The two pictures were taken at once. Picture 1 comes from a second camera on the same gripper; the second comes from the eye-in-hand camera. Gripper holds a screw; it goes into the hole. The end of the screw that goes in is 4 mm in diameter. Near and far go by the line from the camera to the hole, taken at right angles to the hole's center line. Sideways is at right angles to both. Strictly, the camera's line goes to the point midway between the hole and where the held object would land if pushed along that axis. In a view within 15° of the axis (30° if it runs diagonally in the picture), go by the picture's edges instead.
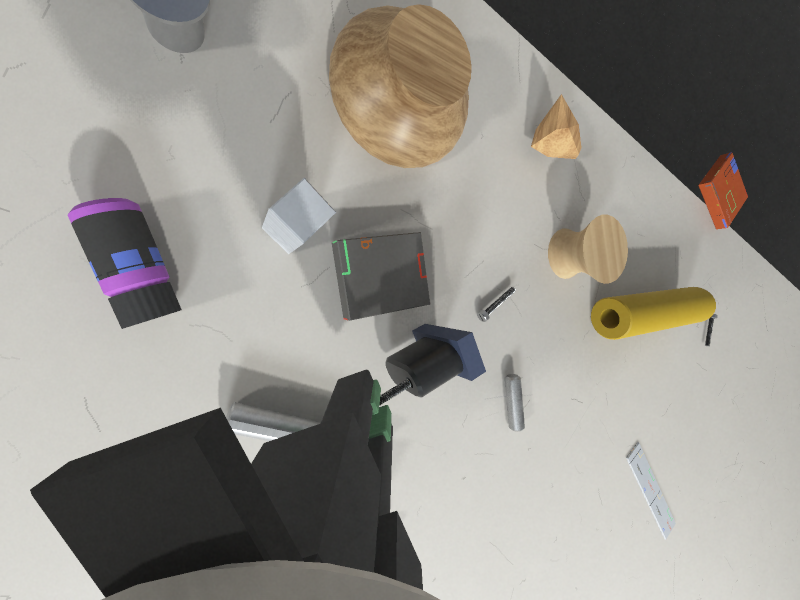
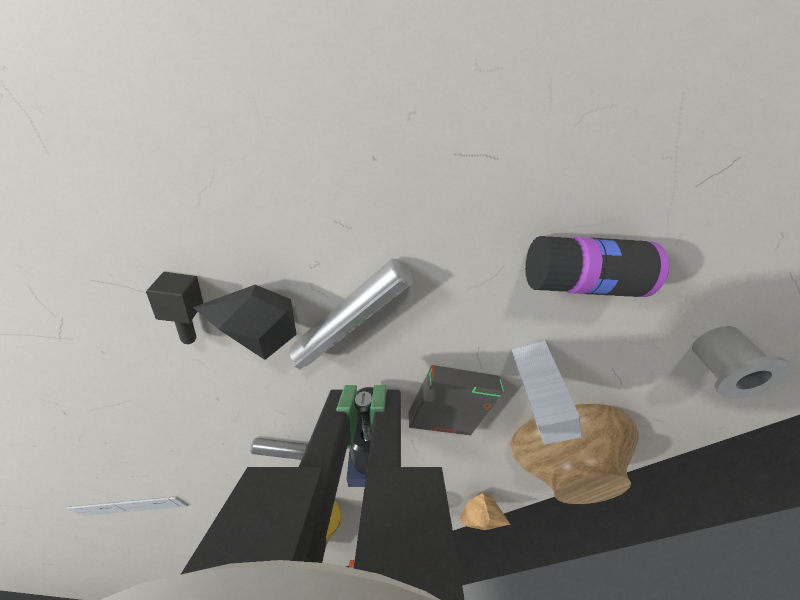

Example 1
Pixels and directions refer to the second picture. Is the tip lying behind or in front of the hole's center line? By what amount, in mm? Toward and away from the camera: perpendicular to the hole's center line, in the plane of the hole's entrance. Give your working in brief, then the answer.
The second picture: tip at (368, 437), hole at (366, 434)
The first picture: tip at (409, 382), hole at (409, 382)
Let g be the gap along the axis, d the offset away from the second picture's camera, and s the offset to the right in the second picture
s ≈ 0.7 mm
In the second picture it looks -1.5 mm out along the axis: 0.49 g + 0.87 d = -1.5
In the first picture it looks 0.3 mm out along the axis: 0.96 g + 0.28 d - 0.08 s = 0.3
Solving: g = 1.0 mm, d = -2.3 mm
=> In front, 2.3 mm
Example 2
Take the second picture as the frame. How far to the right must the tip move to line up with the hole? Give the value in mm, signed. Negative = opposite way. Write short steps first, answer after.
Tip at (368, 437), hole at (366, 434)
Gap along the axis ≈ 1.1 mm
Pushed straight in, it lands at (368, 438)
Its miss has a component of 1.6 px to the right
Scale that way ≈ 2.15 px/mm
Offset = 1.6 / 2.15 = 0.7 mm
=> -0.7
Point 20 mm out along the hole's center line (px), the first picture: (371, 405)
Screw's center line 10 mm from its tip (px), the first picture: (390, 394)
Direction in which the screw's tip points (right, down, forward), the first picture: [0.83, -0.41, 0.38]
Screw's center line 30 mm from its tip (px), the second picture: (363, 400)
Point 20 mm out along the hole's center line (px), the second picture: (363, 410)
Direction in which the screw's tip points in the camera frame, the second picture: [0.01, 0.77, 0.64]
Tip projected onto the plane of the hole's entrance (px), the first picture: (411, 381)
